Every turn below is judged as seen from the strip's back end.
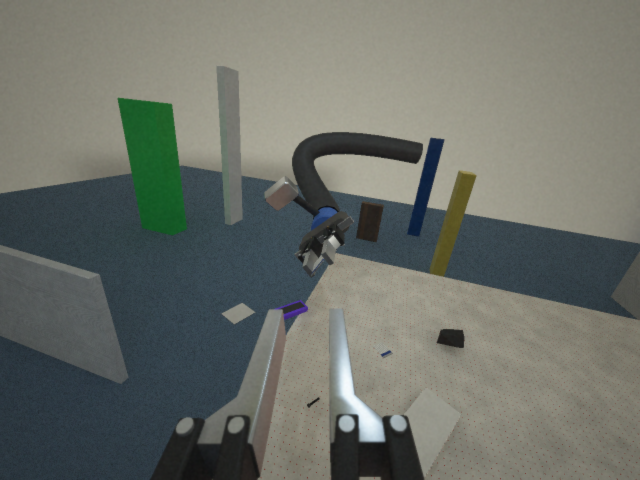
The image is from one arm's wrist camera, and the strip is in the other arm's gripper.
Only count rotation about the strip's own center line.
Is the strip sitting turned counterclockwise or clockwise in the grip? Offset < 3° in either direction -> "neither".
clockwise
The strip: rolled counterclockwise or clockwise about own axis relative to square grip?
clockwise
